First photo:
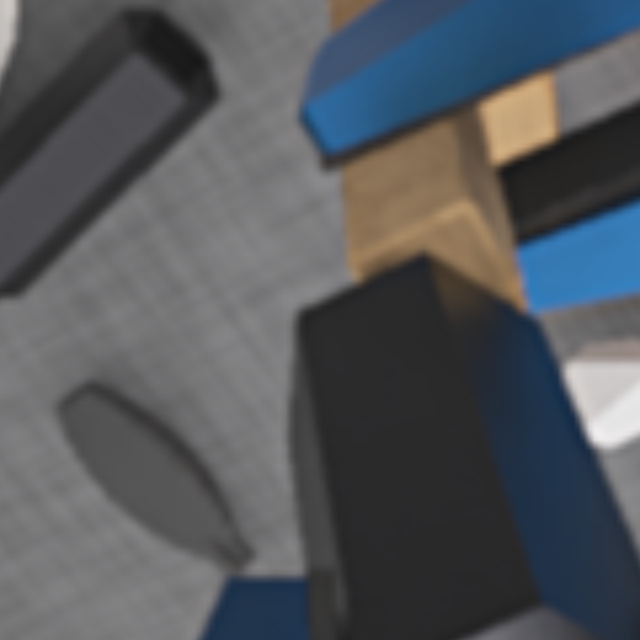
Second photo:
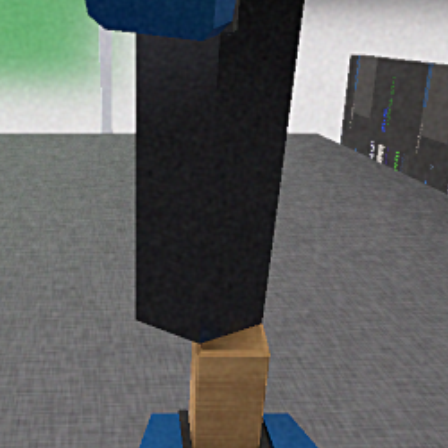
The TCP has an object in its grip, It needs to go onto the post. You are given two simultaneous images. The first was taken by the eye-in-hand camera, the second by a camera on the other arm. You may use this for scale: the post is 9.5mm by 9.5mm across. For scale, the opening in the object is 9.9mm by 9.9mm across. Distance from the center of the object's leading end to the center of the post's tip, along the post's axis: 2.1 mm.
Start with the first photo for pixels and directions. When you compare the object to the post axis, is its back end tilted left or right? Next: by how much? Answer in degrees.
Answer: right, 3.6 degrees
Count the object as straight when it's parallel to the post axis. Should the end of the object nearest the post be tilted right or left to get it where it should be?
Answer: right
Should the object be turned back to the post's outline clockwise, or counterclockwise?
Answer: counterclockwise
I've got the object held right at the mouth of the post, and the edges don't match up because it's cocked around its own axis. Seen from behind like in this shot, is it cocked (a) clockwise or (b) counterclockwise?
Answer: a
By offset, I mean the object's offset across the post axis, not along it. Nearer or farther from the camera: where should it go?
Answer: nearer
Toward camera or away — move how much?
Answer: 5 mm toward the camera.
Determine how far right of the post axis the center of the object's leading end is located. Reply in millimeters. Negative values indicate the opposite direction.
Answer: -3
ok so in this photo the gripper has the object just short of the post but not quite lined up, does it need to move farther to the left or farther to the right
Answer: farther to the right
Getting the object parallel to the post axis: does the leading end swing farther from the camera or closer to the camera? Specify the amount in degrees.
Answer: closer, 1.6 degrees
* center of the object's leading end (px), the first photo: [412, 379]
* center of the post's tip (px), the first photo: [438, 289]
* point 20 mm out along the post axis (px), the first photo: [460, 425]
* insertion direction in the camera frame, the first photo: [-0.02, -0.46, 0.89]
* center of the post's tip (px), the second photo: [230, 333]
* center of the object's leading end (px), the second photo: [198, 303]
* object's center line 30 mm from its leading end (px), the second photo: [212, 80]
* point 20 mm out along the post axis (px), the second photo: [242, 190]
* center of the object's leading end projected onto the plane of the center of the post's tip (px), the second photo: [197, 316]
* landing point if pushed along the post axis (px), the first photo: [410, 366]
